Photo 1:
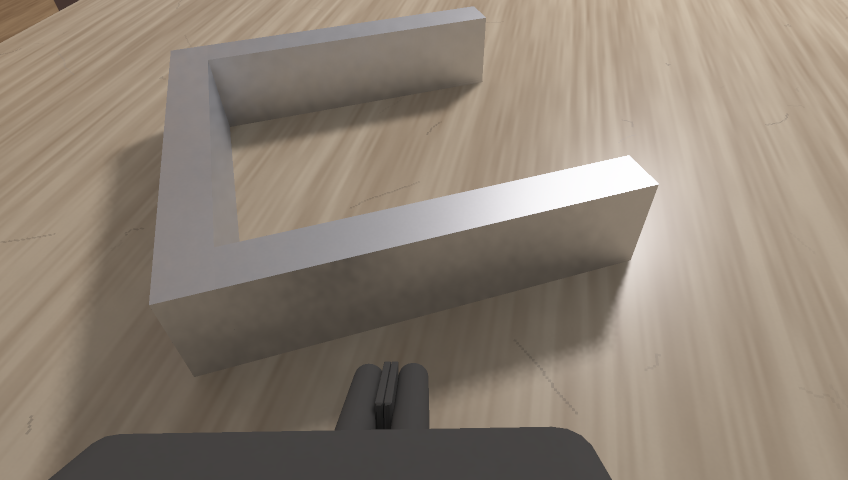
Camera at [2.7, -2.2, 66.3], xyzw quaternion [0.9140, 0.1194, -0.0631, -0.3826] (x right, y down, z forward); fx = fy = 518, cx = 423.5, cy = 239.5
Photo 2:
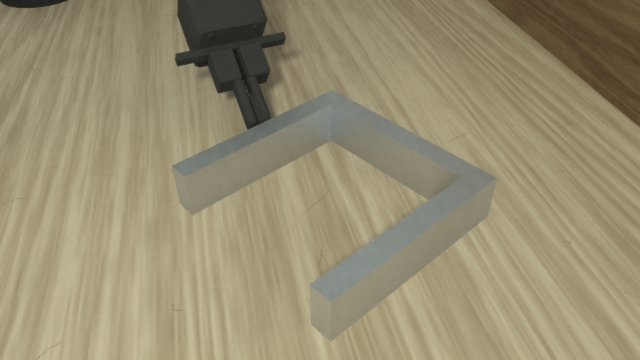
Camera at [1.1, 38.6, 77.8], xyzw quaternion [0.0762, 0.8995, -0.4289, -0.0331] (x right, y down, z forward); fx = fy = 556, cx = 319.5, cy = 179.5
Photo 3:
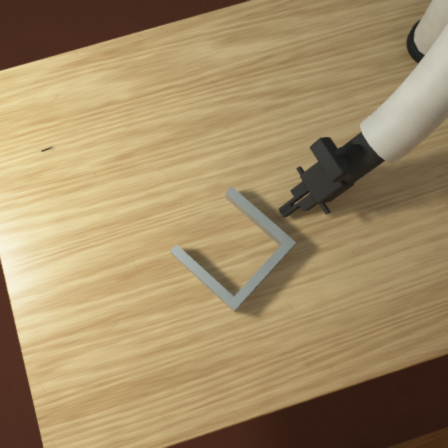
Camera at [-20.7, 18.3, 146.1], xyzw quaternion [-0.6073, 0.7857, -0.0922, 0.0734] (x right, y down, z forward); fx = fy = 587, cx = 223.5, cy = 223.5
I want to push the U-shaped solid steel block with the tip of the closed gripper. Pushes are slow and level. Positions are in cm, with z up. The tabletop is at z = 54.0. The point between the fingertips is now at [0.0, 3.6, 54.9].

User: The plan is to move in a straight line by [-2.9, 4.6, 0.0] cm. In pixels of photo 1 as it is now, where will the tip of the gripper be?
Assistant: [348, 241]

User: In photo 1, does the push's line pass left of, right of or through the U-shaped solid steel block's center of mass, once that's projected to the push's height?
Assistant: Through it

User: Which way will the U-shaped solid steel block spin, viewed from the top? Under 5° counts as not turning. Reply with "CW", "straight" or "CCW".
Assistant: straight

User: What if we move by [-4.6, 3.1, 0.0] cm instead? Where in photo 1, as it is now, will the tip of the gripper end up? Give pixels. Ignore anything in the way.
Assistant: [278, 265]
